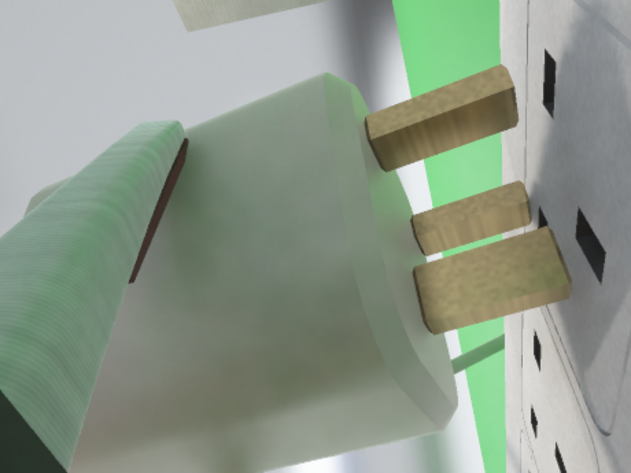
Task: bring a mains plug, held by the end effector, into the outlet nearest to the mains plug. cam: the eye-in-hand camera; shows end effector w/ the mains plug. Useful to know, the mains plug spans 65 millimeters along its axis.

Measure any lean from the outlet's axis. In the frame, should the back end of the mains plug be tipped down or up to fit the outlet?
up
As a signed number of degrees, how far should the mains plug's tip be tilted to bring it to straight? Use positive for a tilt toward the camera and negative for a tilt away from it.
-6.7°
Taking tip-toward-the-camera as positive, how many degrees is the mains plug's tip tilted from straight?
6.7 degrees
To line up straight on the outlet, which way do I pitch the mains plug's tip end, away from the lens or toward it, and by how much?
Away from the lens, 6.7°
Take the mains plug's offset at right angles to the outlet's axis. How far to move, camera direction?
3 mm toward the camera.
